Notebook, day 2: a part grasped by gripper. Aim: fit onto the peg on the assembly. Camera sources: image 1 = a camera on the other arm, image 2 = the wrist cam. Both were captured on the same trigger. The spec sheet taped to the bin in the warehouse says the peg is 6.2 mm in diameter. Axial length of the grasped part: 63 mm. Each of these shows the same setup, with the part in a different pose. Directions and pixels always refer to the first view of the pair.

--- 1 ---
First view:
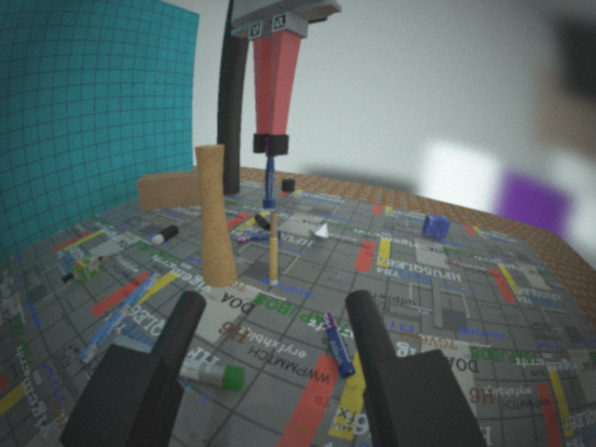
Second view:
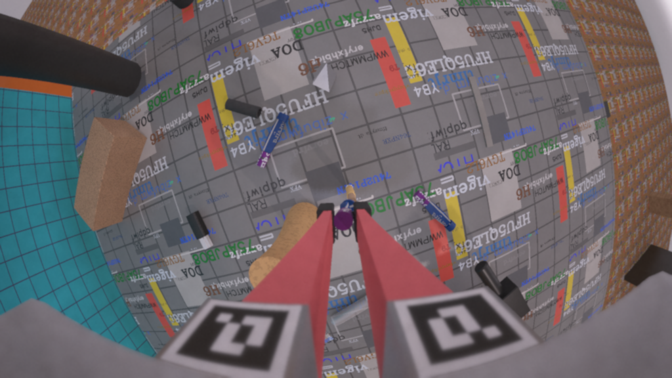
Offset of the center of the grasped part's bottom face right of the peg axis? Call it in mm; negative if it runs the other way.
-5

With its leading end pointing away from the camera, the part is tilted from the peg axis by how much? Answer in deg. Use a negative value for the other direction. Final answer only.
-6

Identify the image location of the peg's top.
(274, 212)

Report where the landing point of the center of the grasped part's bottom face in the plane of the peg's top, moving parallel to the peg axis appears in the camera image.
(269, 212)

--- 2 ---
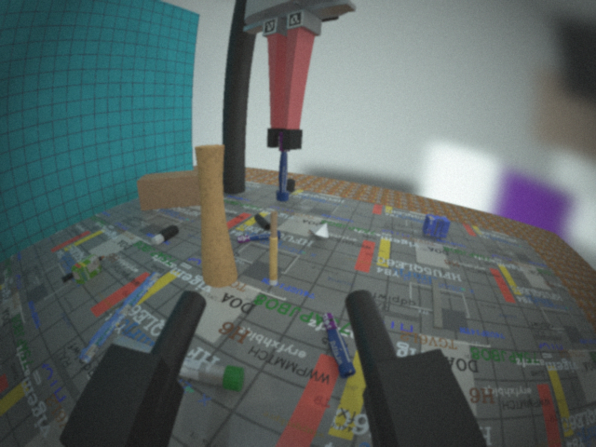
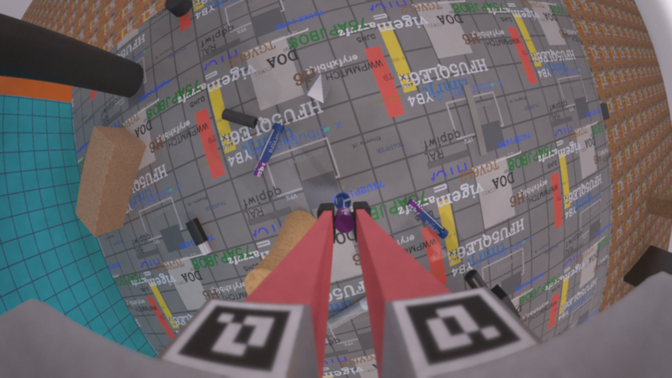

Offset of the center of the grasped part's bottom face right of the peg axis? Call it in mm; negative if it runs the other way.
7

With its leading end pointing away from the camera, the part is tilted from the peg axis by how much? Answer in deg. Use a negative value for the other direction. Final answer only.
1

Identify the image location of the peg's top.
(274, 212)

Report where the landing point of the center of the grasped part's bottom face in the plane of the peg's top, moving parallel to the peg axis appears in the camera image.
(281, 208)
